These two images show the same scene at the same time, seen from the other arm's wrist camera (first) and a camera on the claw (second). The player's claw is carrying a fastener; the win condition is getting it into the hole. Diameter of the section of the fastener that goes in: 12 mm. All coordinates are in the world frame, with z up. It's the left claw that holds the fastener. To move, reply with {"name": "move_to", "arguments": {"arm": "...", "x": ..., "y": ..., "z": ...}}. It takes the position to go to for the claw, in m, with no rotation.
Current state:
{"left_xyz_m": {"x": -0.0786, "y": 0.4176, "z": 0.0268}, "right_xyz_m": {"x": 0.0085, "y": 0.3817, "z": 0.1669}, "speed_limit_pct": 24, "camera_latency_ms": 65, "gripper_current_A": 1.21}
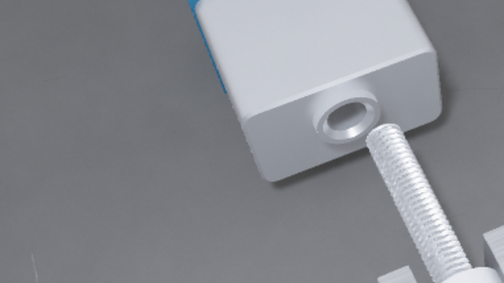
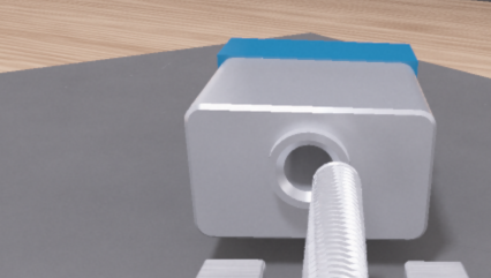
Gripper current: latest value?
1.21 A
